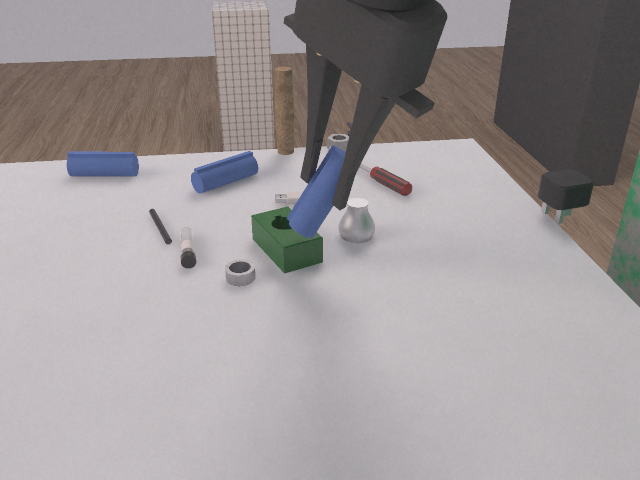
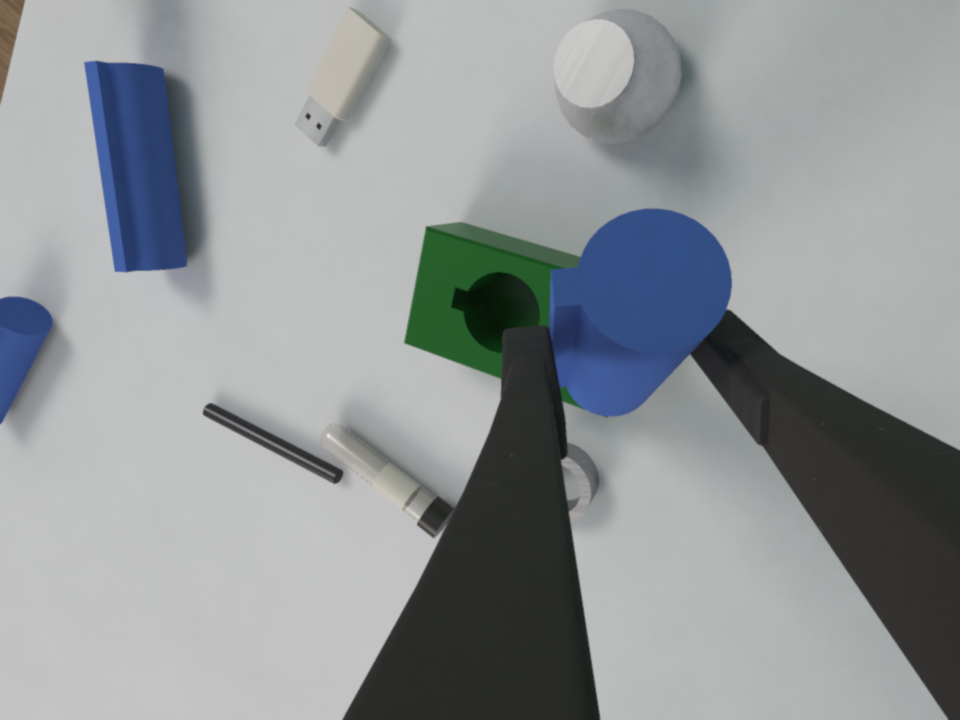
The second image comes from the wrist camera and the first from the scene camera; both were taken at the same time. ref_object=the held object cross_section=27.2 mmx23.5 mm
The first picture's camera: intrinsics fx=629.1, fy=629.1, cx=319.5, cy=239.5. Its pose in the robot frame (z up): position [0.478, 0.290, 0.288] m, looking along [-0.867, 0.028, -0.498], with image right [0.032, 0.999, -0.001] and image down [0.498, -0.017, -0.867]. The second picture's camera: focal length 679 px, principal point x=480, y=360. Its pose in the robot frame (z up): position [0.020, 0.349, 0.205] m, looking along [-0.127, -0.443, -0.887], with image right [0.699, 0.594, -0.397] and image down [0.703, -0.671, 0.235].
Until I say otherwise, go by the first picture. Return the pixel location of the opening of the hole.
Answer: x=284, y=223
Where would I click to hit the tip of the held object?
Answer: x=301, y=229
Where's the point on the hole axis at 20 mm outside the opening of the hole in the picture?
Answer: x=284, y=202
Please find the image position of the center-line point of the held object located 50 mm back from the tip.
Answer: x=333, y=179
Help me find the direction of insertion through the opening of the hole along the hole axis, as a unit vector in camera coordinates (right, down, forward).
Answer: [0.00, 0.87, 0.50]
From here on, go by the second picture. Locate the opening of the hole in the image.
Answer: x=500, y=313
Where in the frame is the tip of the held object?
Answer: x=609, y=371
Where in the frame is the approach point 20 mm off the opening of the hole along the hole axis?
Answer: x=472, y=326
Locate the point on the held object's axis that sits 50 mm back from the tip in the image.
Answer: x=634, y=318
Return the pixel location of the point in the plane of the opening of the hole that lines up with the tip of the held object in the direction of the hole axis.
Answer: x=619, y=360
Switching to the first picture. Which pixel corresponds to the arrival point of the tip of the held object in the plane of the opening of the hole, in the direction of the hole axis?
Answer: x=301, y=241
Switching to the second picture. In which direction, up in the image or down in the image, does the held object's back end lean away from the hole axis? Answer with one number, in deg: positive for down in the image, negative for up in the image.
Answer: -27
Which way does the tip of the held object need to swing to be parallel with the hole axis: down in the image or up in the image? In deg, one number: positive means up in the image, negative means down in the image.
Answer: 27
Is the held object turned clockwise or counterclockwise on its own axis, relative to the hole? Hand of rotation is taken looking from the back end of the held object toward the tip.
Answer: Counterclockwise
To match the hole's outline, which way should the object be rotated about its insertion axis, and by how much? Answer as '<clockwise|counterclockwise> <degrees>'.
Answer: clockwise 24
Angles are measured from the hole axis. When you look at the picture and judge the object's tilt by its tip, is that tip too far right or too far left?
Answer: The tip is too far left.
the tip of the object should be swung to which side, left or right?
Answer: right
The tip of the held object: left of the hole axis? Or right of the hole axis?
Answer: Right
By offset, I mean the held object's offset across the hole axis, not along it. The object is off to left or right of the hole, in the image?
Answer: Right
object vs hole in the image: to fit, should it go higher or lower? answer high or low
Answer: high
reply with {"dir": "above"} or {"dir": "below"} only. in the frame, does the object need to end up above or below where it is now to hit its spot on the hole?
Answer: {"dir": "above"}
